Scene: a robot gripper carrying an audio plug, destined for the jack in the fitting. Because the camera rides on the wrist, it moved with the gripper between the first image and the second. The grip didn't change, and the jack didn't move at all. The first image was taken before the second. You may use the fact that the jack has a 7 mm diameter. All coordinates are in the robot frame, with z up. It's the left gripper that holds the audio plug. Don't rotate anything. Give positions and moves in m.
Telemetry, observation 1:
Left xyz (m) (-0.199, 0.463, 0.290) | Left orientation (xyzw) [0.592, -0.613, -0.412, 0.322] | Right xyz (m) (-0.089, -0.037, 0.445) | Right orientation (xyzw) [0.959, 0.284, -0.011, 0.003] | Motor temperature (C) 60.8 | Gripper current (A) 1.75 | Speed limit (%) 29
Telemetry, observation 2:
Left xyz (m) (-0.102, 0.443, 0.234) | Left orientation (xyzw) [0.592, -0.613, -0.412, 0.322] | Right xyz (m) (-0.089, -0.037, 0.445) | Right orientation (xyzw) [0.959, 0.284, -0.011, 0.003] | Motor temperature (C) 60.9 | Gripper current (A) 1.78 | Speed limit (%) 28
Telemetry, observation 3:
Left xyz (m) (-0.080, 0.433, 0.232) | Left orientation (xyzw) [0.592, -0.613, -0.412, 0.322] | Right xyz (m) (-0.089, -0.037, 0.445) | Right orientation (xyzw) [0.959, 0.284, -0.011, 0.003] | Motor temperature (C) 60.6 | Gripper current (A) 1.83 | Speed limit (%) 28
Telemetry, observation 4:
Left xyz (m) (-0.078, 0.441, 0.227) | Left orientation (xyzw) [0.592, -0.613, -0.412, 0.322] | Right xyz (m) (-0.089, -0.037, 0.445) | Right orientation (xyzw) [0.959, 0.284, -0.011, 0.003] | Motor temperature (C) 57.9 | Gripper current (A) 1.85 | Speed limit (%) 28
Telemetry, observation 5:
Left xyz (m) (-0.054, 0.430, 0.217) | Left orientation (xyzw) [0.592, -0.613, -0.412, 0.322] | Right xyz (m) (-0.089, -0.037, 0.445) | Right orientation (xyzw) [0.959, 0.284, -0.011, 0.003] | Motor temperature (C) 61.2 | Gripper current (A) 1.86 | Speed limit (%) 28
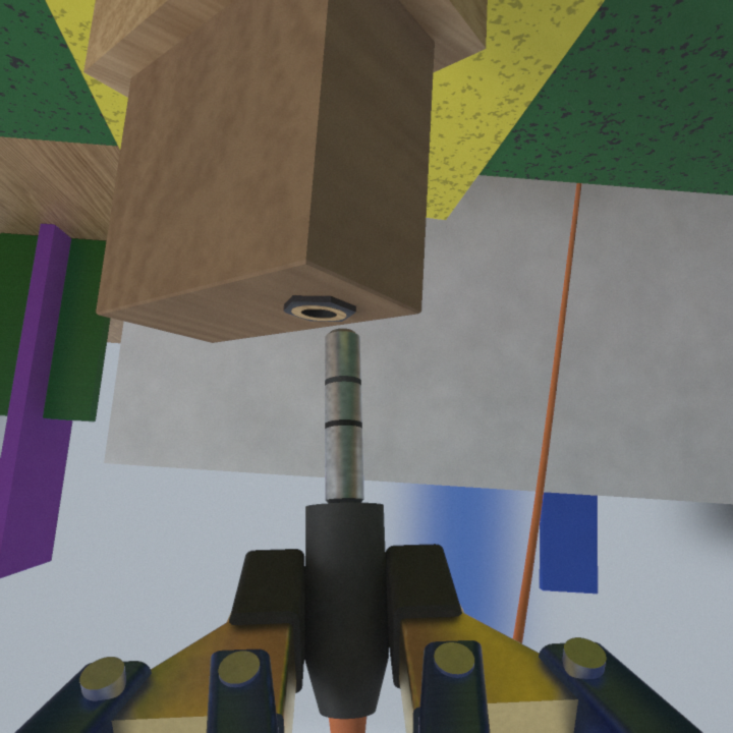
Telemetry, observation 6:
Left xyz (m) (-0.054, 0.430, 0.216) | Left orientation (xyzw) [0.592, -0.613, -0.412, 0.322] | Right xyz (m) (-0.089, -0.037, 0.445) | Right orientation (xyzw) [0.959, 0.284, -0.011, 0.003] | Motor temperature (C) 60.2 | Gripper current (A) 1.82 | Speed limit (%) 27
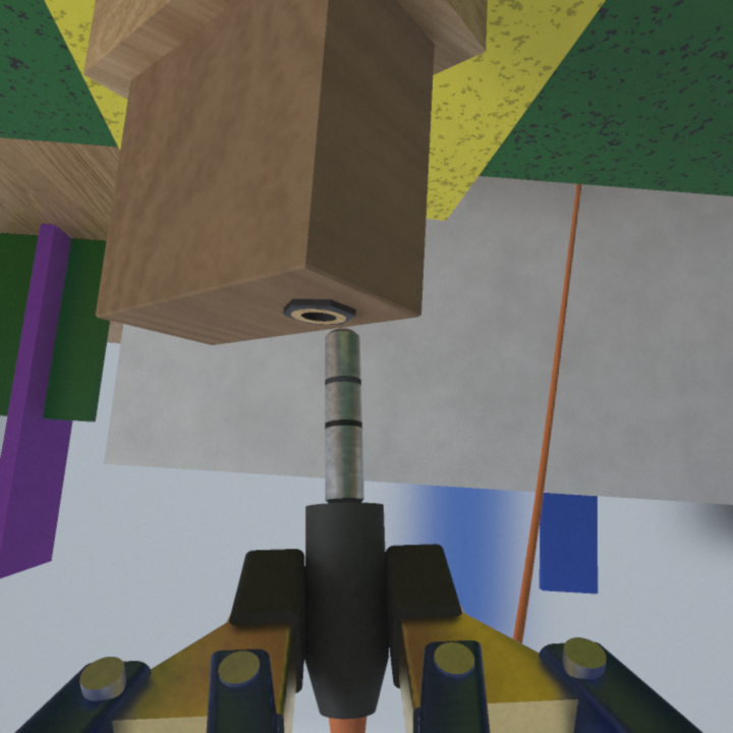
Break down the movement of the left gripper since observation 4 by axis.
(0.024, -0.011, -0.011)

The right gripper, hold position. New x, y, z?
(-0.089, -0.037, 0.445)
